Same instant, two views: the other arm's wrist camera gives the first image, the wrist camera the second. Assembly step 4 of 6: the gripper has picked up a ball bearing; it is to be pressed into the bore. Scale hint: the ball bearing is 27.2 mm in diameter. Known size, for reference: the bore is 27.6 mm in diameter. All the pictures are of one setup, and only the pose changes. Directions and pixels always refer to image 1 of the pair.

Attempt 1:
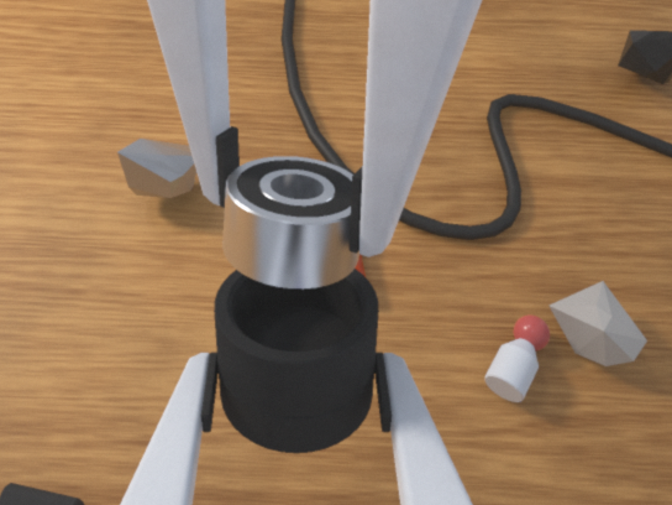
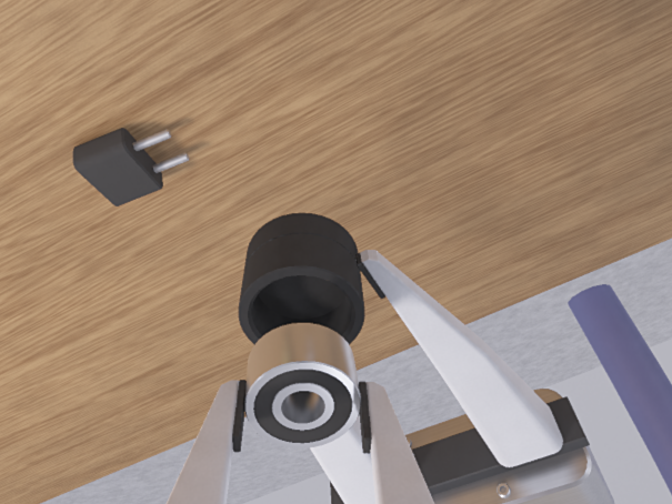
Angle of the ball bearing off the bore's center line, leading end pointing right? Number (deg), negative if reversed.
-5.3
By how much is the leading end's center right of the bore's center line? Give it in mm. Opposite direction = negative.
-1
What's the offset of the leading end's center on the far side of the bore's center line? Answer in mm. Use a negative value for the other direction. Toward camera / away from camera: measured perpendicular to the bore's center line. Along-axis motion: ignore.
-2
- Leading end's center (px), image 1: [290, 246]

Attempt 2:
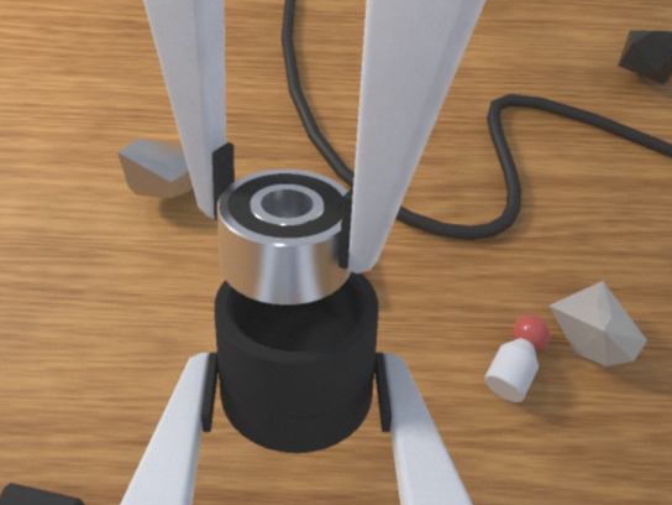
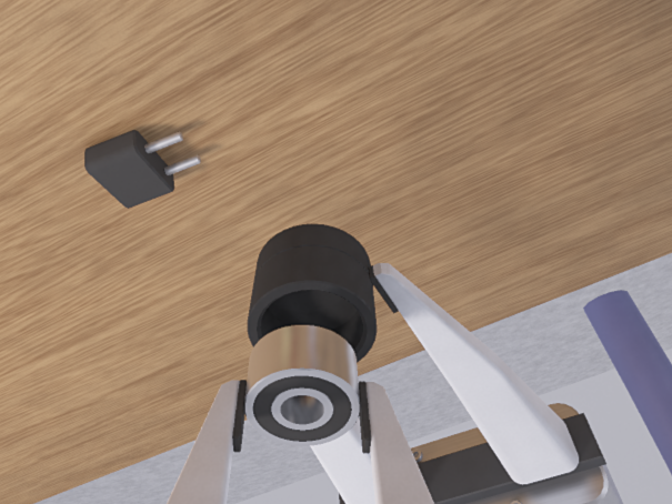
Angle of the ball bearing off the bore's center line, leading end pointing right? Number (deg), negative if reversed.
-1.5
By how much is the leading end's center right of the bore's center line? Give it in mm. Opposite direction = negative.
-2
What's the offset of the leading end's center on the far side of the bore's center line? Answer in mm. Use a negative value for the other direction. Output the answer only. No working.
0
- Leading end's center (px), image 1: [285, 259]

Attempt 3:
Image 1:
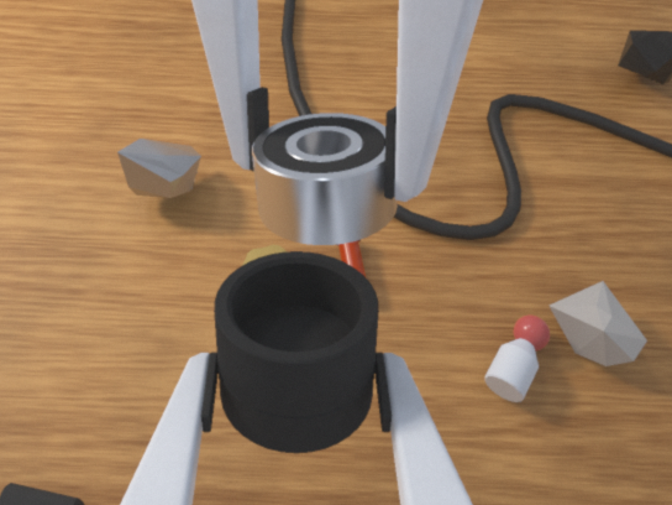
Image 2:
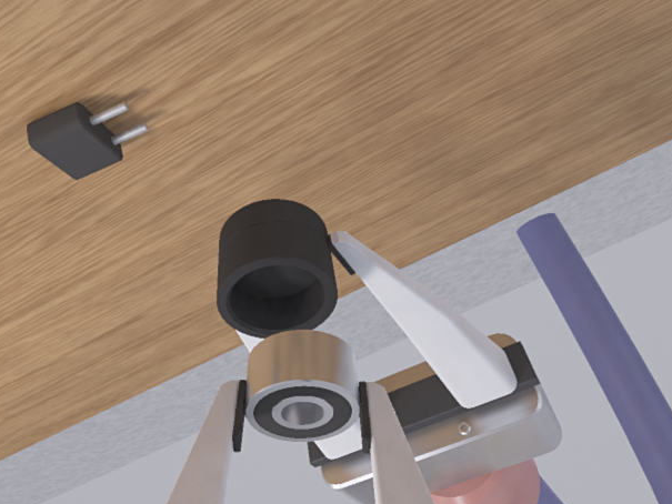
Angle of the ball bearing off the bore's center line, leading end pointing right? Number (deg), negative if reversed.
4.0
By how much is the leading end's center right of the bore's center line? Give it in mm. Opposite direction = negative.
6
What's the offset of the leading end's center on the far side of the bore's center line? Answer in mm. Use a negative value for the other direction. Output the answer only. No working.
1
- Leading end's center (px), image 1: [327, 204]

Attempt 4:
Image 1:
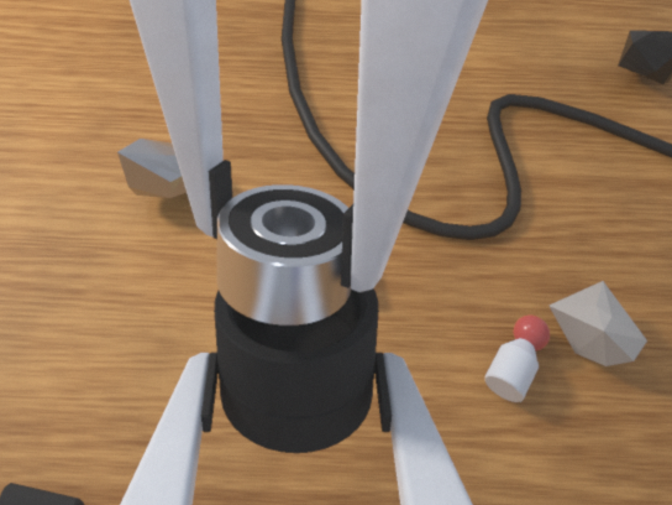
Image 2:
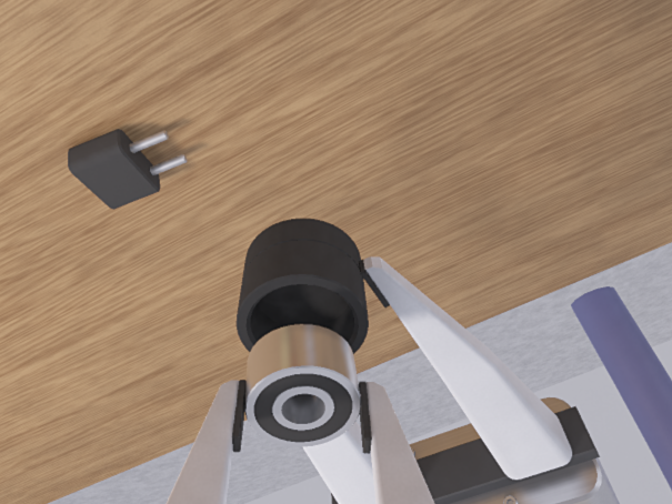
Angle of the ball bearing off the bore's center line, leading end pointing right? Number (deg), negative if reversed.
-3.8
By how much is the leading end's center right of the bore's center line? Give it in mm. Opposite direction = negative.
-2
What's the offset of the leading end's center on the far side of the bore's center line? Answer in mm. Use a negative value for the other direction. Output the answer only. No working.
-4
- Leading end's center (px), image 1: [284, 277]

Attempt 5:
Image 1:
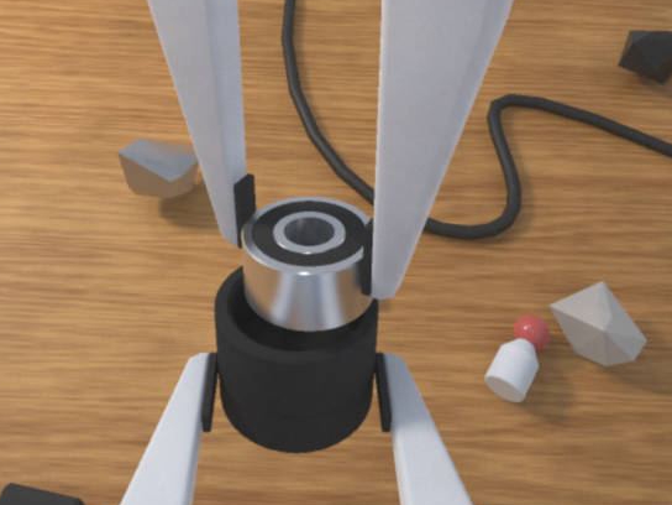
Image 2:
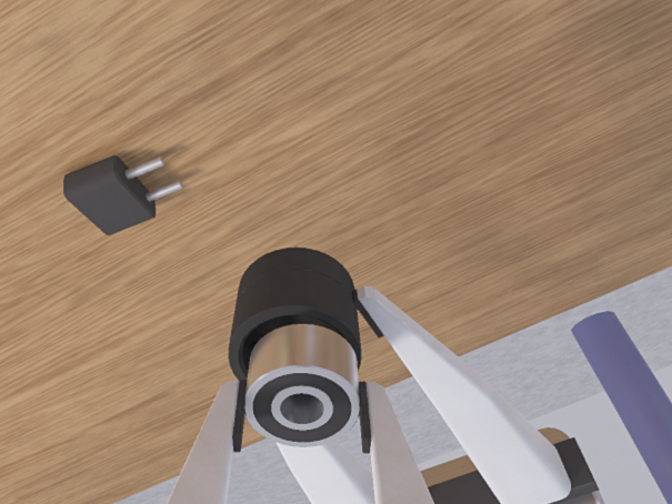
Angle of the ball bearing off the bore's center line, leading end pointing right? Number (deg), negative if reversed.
0.5
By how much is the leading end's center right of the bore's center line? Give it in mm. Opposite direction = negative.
3
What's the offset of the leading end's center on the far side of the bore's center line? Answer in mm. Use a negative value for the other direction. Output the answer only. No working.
0
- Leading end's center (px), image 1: [309, 285]

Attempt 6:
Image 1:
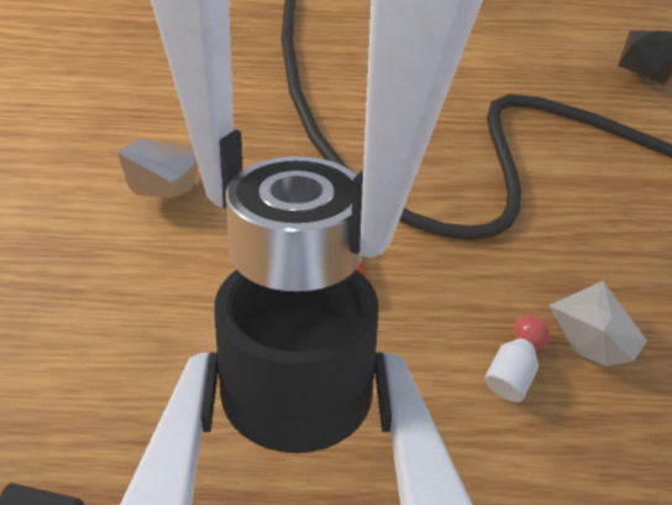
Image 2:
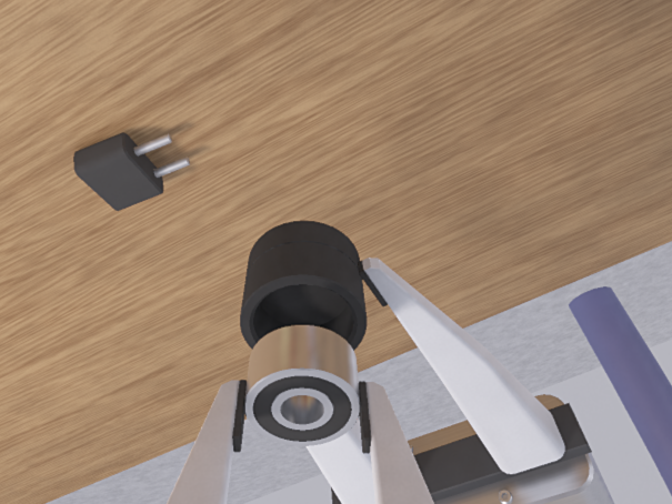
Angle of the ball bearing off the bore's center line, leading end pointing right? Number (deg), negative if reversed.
0.0
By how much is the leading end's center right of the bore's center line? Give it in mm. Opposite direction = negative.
0
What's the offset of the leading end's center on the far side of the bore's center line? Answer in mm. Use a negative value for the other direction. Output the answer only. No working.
0
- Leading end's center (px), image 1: [296, 246]
